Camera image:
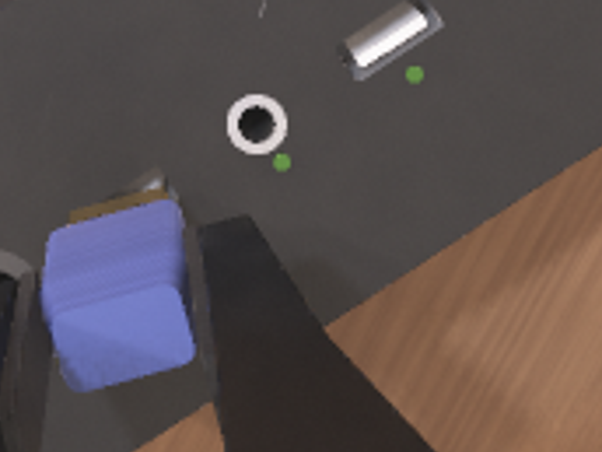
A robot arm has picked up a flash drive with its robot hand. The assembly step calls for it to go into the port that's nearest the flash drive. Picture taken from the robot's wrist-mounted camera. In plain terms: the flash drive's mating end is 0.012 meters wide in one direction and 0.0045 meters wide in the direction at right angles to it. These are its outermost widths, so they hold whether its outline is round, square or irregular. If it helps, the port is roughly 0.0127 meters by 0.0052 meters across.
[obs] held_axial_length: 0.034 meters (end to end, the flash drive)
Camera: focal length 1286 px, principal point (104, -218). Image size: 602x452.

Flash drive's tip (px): (121, 216)
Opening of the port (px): (125, 211)
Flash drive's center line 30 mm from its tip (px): (122, 321)
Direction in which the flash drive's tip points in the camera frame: [0.01, 0.00, 1.00]
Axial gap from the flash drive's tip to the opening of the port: 4 mm
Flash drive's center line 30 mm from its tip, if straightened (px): (115, 327)
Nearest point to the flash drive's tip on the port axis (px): (125, 221)
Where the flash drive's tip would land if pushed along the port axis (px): (122, 205)
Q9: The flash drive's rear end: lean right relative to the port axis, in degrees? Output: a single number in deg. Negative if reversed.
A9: 1
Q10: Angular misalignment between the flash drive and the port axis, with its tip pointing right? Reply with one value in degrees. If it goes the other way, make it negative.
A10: -1
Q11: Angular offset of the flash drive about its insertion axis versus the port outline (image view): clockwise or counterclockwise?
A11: clockwise
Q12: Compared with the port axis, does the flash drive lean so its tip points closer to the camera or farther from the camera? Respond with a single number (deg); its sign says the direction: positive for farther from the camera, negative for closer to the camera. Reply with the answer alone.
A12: 1
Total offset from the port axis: 1 mm
